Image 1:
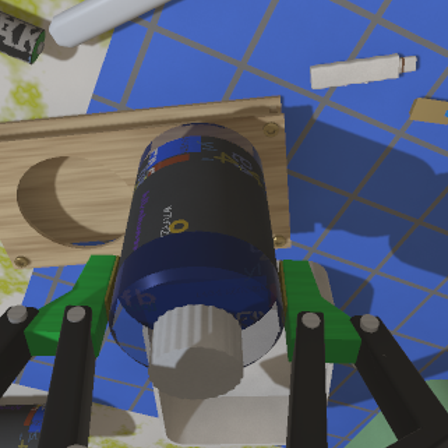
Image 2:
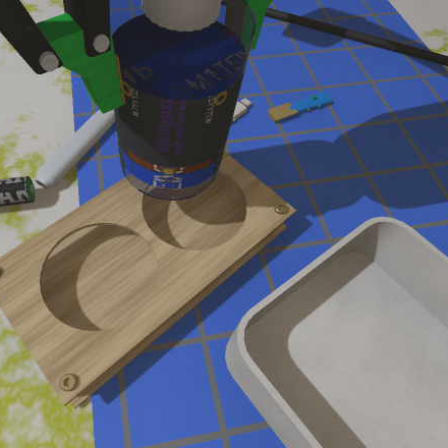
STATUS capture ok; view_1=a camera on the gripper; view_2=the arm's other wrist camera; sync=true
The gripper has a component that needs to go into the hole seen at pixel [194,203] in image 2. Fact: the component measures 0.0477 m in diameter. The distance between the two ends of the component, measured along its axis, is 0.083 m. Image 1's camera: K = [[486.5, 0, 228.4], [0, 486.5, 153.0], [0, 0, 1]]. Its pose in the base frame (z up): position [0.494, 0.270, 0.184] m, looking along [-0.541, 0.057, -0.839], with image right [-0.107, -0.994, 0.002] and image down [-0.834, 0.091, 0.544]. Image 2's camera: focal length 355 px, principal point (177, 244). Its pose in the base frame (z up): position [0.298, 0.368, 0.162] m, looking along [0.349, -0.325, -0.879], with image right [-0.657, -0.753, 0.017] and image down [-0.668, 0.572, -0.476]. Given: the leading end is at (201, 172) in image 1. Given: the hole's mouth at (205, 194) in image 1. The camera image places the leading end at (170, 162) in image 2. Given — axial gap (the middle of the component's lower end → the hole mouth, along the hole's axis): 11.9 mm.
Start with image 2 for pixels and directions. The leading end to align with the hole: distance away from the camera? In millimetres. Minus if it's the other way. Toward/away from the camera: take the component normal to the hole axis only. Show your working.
Image 2: leading end at (170, 162), hole at (194, 203)
Image 1: leading end at (201, 172), hole at (205, 194)
Let g be the gap along the axis, d the offset away from image 2's camera, and s the offset to the right in image 2
s ≈ -12.8 mm
In image 2 it looks 18.9 mm out along the axis: 0.58 g + 0.82 d + 0.05 s = 18.9
In image 1 it looks -8.6 mm out along the axis: 0.61 g - 0.66 d + 0.43 s = -8.6
Solving: g = 11.7 mm, d = 15.5 mm
Final answer: -15.5

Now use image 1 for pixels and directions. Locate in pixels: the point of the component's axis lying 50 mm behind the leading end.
(198, 272)

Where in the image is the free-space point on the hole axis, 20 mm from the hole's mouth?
(203, 225)

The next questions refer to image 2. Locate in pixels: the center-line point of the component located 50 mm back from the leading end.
(176, 69)

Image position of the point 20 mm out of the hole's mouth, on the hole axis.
(197, 177)

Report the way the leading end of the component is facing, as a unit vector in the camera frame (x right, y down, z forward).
[-0.06, 0.46, 0.88]

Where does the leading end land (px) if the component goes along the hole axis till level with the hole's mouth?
(170, 177)

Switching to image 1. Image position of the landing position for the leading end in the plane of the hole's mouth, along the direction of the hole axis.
(202, 155)
